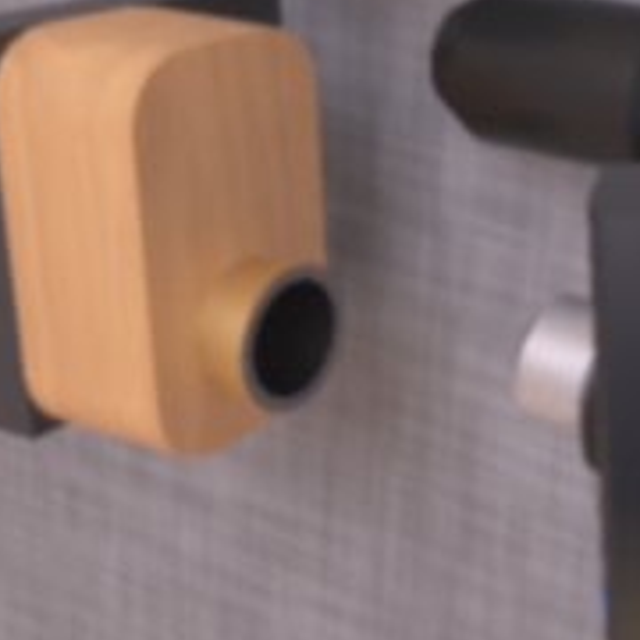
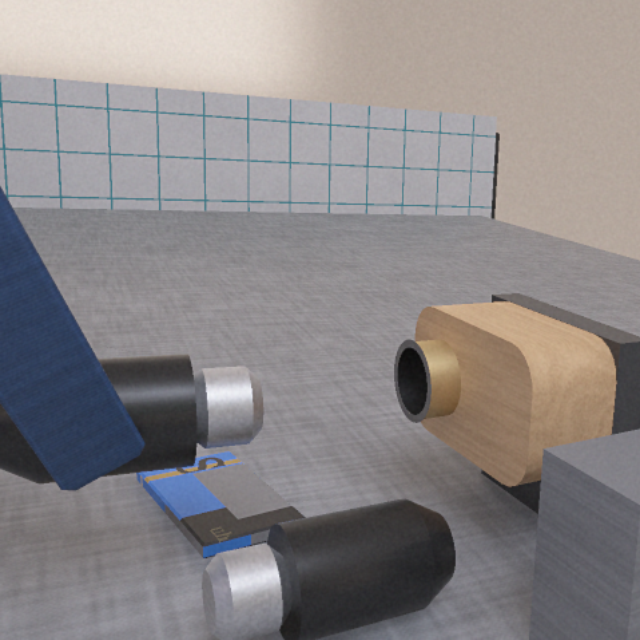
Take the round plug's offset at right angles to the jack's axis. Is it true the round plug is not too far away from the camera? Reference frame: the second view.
Yes
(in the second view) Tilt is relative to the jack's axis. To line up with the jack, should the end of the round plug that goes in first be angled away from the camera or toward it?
away
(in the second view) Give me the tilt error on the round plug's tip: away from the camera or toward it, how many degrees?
Toward the camera, 5°
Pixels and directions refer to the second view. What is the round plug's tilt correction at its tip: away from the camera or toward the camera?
The tip needs 5° away from the camera.
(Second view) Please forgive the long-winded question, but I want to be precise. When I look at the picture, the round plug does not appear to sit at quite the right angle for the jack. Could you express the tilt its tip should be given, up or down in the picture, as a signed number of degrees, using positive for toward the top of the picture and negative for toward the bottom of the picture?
+2°
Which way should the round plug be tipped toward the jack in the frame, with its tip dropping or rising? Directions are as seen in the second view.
rising
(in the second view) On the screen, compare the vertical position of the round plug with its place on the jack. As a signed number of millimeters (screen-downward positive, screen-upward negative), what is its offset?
+1 mm
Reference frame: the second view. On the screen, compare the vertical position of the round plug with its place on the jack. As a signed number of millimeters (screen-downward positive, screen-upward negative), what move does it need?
-1 mm
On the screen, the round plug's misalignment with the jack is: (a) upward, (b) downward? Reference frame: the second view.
(b) downward
